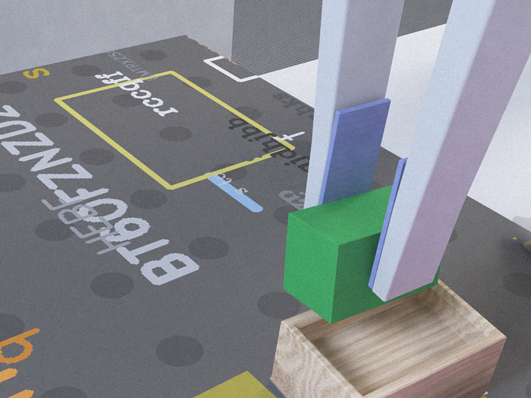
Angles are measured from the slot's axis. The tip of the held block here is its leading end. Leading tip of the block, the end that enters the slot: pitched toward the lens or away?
Toward the lens
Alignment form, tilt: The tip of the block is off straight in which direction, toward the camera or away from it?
The tip is off straight by 9° toward the camera.
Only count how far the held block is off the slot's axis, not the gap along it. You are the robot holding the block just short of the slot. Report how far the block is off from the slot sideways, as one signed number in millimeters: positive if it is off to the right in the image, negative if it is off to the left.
-11.8 mm
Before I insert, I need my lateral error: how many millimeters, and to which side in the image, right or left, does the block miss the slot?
11.8 mm, left
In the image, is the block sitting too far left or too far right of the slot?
Left
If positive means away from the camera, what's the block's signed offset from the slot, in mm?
+6.0 mm
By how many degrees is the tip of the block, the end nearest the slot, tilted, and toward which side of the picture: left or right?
6° to the right
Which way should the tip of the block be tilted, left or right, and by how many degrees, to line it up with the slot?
Left, 6 degrees
